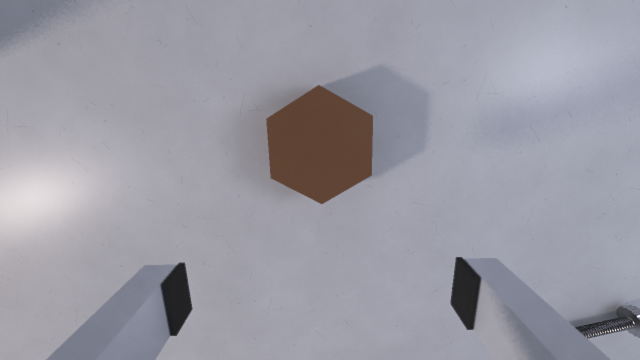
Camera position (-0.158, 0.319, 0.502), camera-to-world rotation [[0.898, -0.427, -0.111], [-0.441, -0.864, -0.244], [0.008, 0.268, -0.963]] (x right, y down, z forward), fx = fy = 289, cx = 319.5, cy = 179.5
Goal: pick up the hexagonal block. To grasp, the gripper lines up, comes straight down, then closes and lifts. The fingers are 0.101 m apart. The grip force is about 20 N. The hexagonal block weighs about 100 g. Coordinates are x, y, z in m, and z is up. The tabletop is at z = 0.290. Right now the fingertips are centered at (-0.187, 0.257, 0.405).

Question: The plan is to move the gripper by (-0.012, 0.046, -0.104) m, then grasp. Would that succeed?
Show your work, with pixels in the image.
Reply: Open fingertips: (202, 148) and (347, 145)
Their height above the table: 0.012 m
Way in: a finger hits the hexagonal block at (353, 165).
Answer: No
